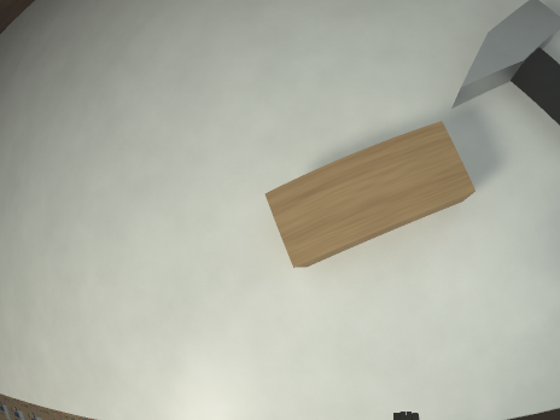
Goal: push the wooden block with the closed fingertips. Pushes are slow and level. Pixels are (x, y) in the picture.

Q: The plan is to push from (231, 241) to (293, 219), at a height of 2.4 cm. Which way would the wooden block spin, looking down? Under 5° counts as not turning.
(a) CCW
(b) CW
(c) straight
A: c
